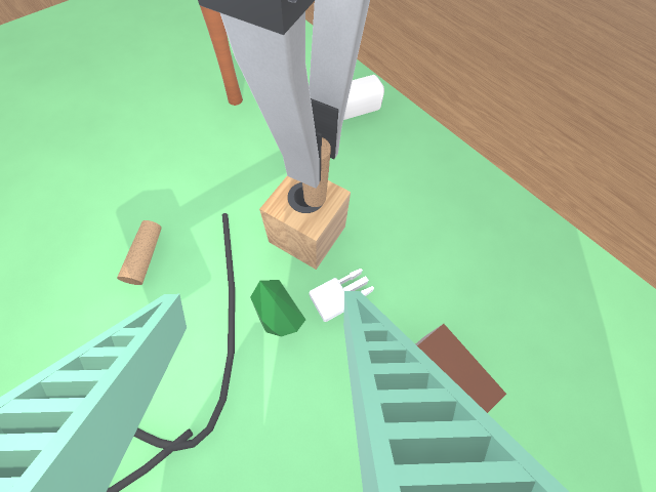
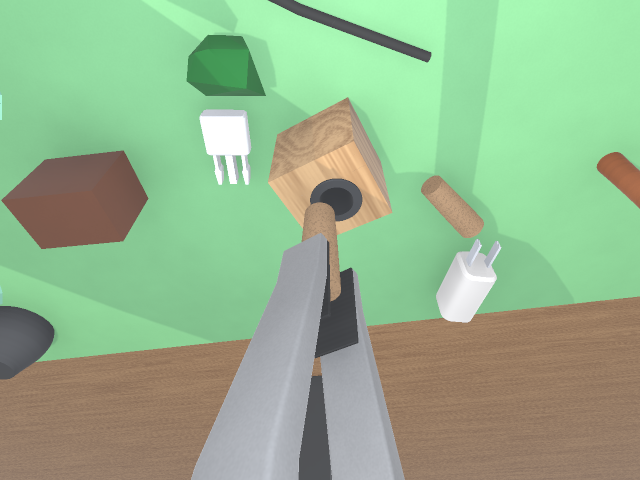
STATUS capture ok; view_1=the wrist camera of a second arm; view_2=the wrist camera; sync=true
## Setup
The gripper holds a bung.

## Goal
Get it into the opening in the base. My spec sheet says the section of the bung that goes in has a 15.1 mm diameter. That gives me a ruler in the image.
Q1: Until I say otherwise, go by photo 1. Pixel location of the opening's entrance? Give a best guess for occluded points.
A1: (306, 196)

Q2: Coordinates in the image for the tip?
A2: (315, 197)

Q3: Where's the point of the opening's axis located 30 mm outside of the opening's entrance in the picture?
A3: (304, 166)

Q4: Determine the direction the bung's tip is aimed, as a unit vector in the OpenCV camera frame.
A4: [-0.03, 0.43, 0.90]

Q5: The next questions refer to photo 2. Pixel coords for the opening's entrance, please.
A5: (336, 201)

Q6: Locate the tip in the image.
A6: (319, 214)

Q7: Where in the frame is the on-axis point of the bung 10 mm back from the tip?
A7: (319, 228)

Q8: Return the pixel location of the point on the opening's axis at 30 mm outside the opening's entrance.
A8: (338, 246)

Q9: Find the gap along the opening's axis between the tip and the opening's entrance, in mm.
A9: 6.5 mm

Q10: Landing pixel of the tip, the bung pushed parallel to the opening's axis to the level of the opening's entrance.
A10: (319, 205)

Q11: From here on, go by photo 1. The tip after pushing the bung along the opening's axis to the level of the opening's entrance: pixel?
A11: (315, 203)

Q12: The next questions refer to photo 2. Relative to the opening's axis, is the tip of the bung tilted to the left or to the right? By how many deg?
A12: 0°

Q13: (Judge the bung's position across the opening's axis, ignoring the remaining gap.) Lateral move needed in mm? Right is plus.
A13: 7.6 mm

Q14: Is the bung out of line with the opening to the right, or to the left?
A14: left

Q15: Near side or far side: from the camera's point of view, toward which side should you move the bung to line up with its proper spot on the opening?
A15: Near side

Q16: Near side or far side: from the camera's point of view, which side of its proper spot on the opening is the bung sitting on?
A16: Far side
